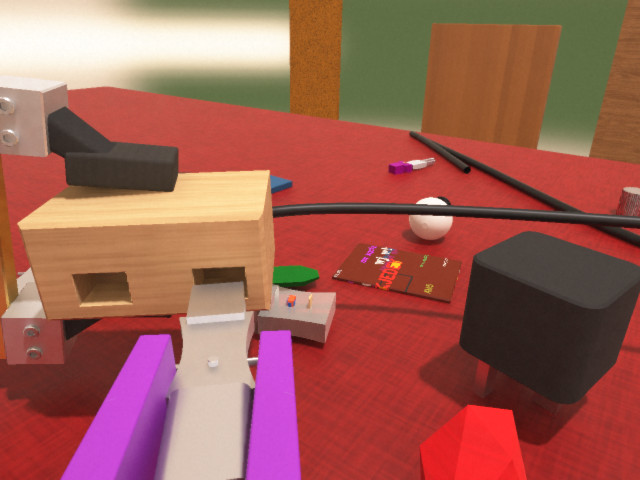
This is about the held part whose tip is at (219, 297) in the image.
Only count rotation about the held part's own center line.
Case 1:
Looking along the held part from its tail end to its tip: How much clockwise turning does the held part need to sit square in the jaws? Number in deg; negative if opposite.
0.0
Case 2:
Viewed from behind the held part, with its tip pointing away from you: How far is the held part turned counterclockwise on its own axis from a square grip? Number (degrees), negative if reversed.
0.0
